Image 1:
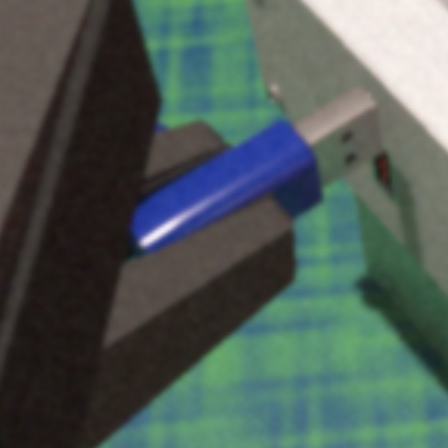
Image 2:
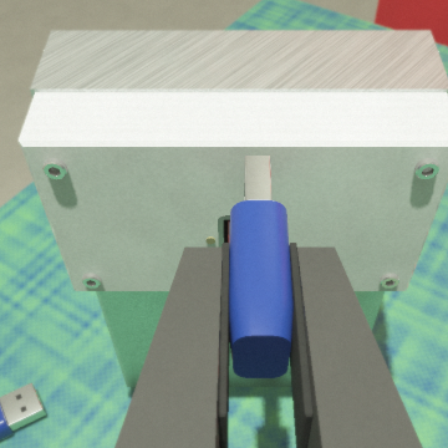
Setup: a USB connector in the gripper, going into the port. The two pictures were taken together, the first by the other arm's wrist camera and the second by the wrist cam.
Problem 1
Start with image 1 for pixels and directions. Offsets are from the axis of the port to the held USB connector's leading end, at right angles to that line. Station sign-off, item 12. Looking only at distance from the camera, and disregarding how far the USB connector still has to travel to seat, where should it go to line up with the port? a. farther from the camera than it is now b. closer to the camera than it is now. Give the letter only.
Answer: a
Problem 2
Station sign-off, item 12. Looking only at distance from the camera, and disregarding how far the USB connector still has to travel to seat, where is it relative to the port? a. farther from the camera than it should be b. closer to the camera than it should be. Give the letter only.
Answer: b
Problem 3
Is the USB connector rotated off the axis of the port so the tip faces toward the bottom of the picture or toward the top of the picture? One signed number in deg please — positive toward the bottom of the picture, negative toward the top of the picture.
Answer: 0
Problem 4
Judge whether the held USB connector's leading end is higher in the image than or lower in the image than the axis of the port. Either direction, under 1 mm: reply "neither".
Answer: Higher
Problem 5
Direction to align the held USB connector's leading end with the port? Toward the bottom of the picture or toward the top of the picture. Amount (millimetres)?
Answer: Down, 7 mm
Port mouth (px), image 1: [382, 168]
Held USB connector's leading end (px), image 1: [372, 118]
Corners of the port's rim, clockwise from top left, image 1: [370, 134], [388, 155], [394, 200], [376, 180]
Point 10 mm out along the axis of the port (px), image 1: [330, 201]
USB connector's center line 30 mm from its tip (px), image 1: [194, 226]
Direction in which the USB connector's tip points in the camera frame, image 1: [0.77, -0.49, 0.41]
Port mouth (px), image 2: [235, 239]
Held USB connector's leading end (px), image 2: [256, 180]
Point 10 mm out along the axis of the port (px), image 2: [235, 276]
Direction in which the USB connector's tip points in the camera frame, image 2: [0.00, -0.80, 0.60]
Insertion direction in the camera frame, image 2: [0.00, -0.80, 0.60]
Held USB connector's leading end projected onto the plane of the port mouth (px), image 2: [256, 169]
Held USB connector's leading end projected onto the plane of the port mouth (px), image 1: [388, 108]
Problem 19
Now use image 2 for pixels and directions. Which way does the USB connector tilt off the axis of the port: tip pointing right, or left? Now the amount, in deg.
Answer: 0°
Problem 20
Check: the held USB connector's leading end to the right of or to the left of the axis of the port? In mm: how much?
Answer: Right, 4 mm
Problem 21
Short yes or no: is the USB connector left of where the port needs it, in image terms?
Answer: No
